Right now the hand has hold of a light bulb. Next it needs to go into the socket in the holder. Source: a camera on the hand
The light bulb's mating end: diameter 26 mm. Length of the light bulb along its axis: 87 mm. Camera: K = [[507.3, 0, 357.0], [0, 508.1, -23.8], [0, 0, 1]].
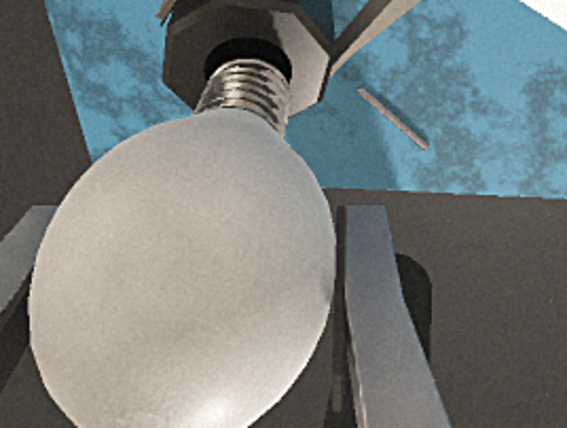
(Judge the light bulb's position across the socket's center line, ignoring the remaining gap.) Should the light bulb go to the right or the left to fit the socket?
It should go to the left.
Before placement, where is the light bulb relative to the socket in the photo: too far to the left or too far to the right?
It's too far to the right.
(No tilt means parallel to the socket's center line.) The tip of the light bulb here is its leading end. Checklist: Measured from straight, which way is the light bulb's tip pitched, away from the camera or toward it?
The tip is pitched 8° away from the camera.
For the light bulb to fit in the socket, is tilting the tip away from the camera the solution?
No
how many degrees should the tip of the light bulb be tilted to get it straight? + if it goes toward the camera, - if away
+8°
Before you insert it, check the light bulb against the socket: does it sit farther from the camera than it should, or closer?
Farther
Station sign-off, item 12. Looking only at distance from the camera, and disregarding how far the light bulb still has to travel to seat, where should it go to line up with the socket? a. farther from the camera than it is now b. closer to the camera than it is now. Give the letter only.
b
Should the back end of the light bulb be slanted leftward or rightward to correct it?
It should be slanted rightward.
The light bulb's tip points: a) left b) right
b
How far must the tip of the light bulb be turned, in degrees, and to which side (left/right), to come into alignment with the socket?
7 degrees, left
